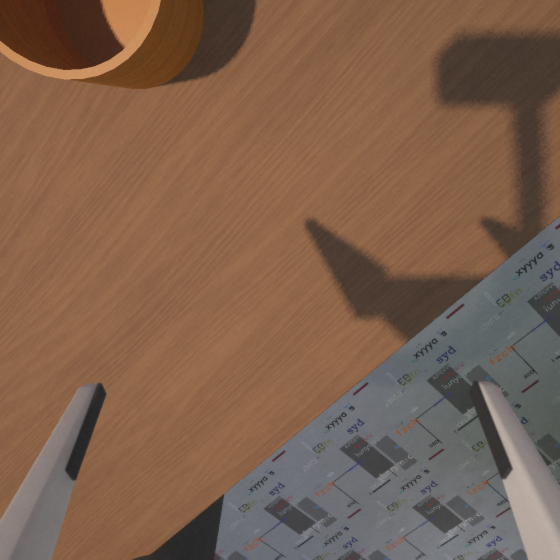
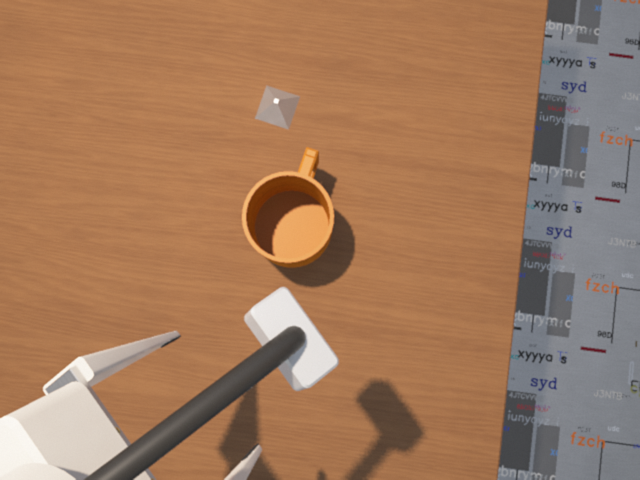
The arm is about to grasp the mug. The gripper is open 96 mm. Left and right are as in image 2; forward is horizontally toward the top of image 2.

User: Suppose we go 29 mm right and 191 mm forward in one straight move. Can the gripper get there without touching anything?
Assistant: Yes
